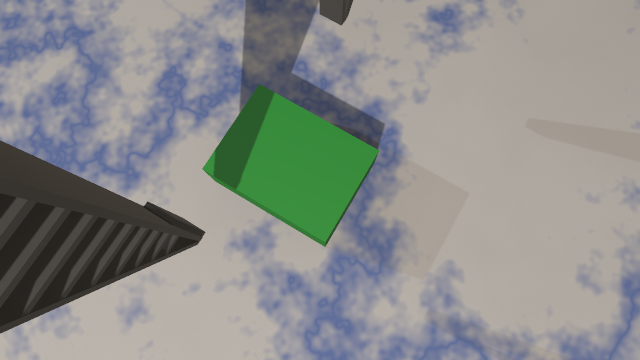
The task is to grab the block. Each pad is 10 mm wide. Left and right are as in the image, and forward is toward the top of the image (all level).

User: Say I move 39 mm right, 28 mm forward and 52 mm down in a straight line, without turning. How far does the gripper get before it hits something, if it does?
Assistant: About 39 mm
